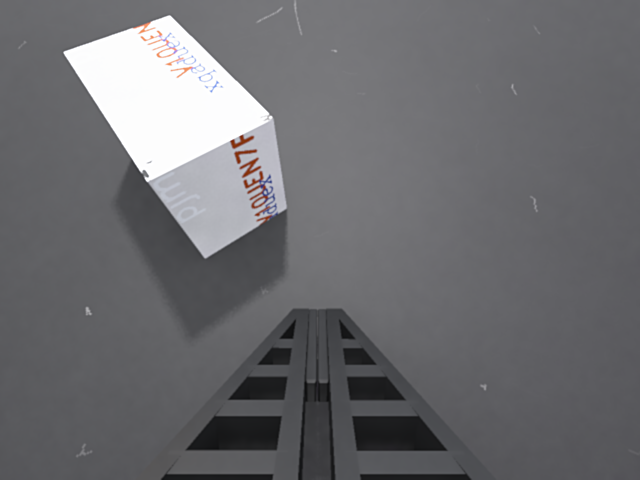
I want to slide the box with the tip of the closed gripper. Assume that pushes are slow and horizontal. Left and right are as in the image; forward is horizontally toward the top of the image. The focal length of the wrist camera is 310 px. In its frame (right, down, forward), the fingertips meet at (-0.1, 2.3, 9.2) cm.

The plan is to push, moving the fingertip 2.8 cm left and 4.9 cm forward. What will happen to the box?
It slides, and turns counterclockwise by about 5° (seen from above).

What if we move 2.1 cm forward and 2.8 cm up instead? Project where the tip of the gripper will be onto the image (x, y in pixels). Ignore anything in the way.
(318, 206)

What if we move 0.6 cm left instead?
(298, 316)
